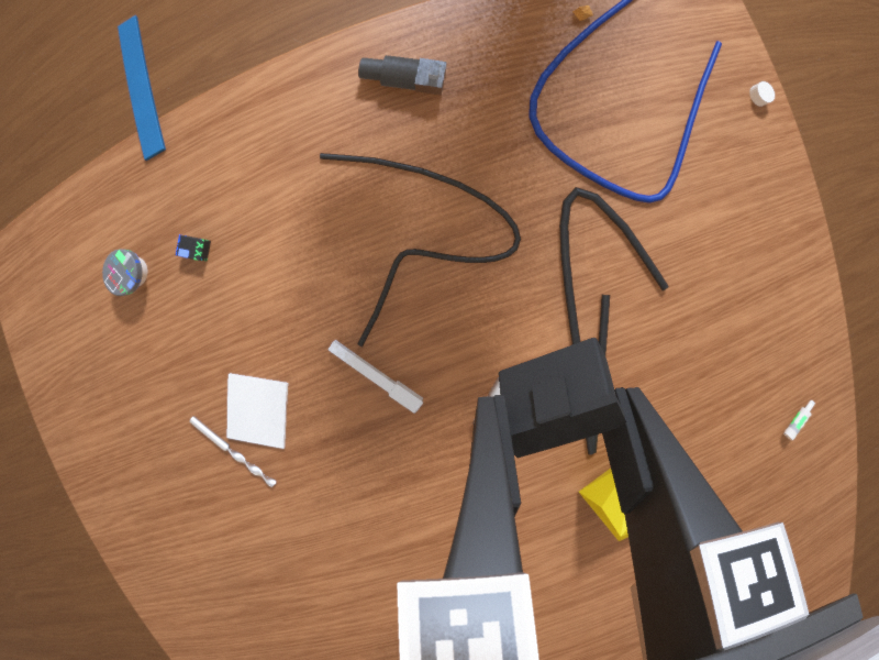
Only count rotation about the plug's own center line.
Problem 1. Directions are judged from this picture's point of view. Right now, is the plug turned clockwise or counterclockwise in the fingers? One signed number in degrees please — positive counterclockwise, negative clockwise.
32
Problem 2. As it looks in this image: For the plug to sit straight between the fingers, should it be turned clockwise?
yes
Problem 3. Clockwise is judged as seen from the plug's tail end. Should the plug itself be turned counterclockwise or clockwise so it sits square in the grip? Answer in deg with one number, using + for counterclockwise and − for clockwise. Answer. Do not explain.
-32
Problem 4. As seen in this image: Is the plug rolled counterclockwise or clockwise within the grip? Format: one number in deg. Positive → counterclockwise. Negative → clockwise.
32
